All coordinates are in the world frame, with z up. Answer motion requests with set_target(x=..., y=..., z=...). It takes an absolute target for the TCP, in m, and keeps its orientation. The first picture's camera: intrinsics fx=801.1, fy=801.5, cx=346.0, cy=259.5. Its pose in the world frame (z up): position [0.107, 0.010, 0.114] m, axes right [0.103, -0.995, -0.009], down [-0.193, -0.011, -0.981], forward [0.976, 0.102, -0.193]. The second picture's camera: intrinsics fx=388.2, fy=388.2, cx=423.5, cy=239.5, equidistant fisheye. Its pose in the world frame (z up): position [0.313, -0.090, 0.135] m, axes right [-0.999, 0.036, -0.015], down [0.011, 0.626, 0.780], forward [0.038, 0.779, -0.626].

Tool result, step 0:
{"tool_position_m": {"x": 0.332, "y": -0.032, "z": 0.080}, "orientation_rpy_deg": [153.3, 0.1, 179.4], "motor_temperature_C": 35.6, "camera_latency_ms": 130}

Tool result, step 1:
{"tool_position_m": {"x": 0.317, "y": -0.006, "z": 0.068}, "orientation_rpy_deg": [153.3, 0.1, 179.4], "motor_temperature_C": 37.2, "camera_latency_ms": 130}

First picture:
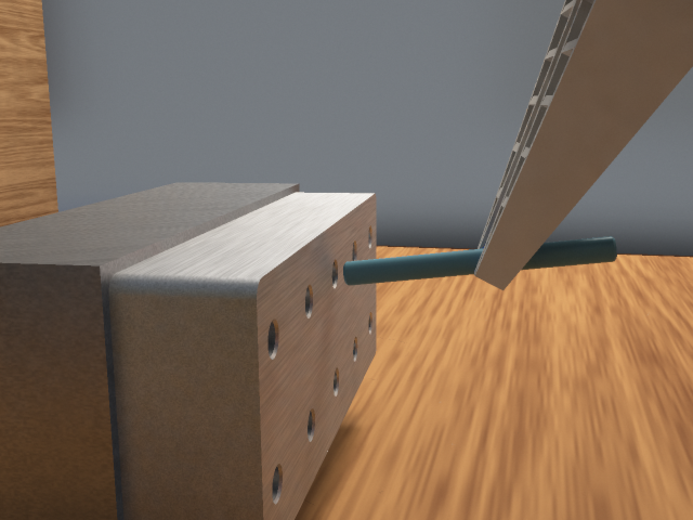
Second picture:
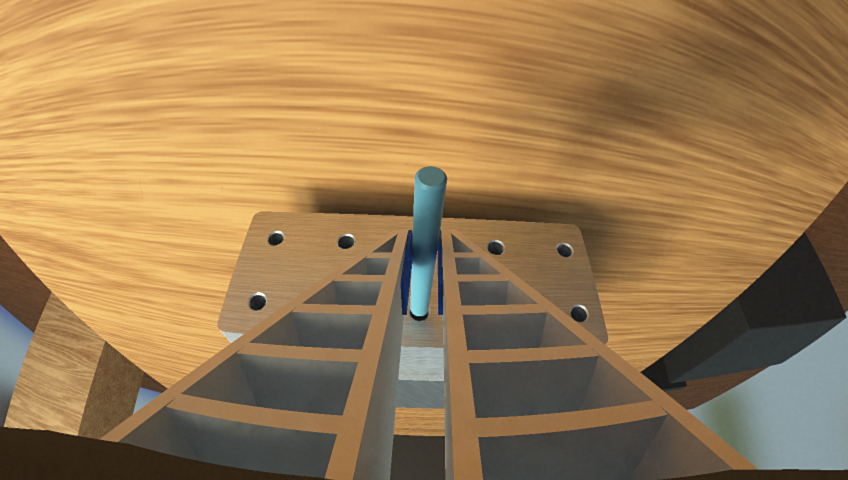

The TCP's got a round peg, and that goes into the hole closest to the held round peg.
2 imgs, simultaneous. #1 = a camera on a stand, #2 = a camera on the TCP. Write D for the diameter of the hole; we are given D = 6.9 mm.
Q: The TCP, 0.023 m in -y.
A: set_target(x=0.317, y=-0.029, z=0.068)

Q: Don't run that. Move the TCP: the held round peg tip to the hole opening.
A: set_target(x=0.317, y=-0.003, z=0.068)

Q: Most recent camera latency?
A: 130 ms
